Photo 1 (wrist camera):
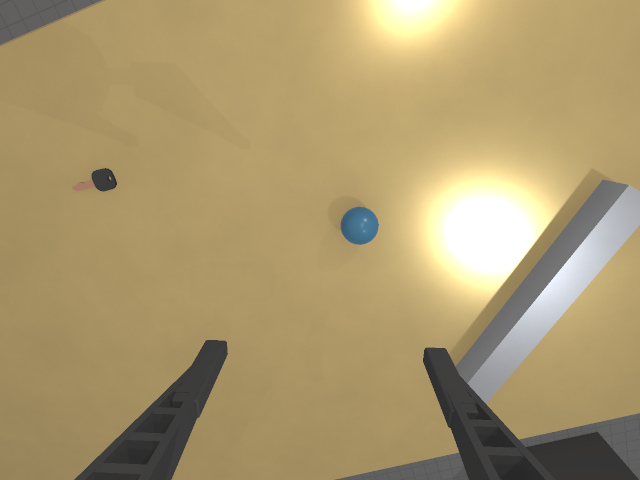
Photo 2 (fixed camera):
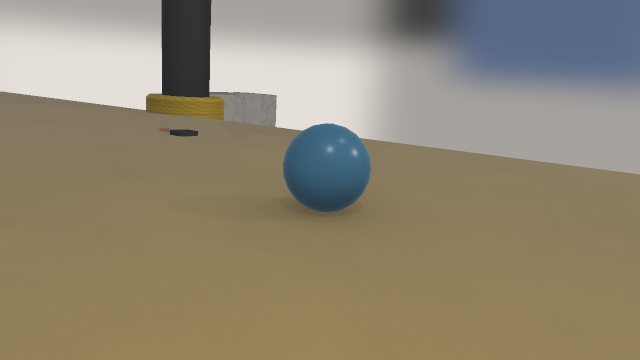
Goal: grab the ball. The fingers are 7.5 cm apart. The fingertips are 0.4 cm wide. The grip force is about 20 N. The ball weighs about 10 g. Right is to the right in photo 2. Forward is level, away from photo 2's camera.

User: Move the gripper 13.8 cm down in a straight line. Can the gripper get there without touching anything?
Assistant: Yes
